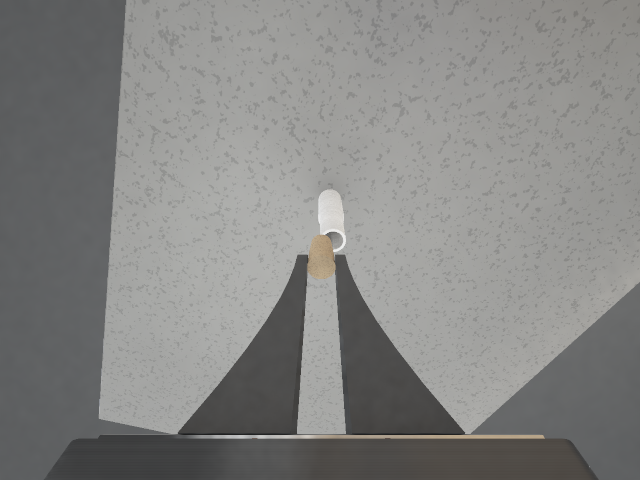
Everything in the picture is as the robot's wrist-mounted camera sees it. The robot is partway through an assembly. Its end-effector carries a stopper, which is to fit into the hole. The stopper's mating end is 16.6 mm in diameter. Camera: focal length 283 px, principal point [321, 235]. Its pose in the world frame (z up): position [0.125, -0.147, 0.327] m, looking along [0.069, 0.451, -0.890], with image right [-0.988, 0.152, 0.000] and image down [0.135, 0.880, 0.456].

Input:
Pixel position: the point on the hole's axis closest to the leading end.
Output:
[334, 257]
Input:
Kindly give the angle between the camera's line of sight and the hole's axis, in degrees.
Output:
28°
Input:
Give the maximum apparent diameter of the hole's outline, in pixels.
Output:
21 px
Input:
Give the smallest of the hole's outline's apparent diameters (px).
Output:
18 px
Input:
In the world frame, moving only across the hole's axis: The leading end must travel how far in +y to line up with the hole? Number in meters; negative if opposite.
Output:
0.013
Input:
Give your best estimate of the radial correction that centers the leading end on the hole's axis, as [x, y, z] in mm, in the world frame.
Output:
[-7.5, 13.5, 0.0]
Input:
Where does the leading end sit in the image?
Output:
[321, 243]
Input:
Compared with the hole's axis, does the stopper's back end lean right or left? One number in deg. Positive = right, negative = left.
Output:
0
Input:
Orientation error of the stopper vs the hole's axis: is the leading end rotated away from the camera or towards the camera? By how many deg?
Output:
0°
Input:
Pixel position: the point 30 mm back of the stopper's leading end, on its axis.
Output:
[321, 266]
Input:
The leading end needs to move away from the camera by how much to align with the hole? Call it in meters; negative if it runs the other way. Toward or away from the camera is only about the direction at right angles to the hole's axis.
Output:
0.013
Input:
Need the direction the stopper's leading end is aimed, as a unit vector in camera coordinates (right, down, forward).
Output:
[0.00, -0.46, 0.89]
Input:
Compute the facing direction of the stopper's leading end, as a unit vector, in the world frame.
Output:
[0.00, 0.00, -1.00]
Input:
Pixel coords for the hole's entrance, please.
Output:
[332, 240]
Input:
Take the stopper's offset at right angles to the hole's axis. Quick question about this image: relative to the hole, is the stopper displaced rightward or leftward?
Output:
It's displaced leftward.
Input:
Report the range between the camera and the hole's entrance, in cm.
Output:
23.1 cm
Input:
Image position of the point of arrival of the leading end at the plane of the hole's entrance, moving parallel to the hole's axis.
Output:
[321, 227]
